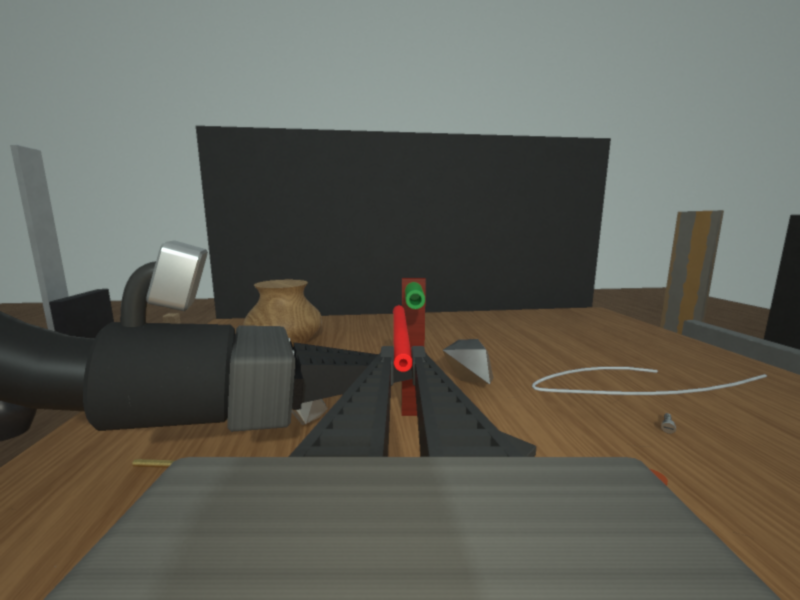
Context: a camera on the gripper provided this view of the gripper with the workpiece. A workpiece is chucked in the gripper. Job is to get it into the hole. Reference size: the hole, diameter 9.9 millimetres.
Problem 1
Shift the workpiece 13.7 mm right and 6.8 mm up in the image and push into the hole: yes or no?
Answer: Yes. It's already straight, so go ahead.
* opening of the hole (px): (415, 299)
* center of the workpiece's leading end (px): (398, 311)
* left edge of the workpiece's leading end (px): (393, 311)
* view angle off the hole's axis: 12°
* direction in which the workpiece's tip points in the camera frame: [-0.02, -0.18, 0.98]
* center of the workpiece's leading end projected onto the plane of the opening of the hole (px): (398, 307)
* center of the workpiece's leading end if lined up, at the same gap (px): (416, 302)
